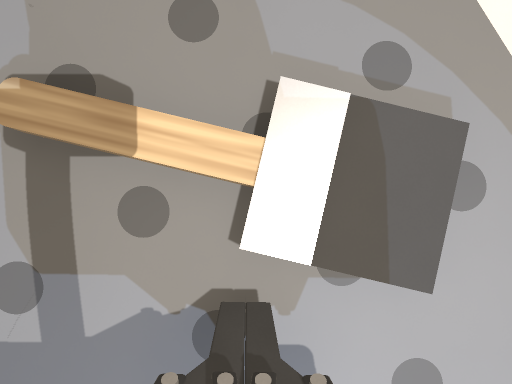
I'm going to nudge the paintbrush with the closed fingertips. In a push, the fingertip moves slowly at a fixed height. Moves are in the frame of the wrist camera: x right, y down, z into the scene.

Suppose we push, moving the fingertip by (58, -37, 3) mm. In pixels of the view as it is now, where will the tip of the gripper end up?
(402, 222)

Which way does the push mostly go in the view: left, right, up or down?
right

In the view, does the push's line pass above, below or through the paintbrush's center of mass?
Below it

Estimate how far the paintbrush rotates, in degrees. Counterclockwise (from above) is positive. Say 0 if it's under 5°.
17
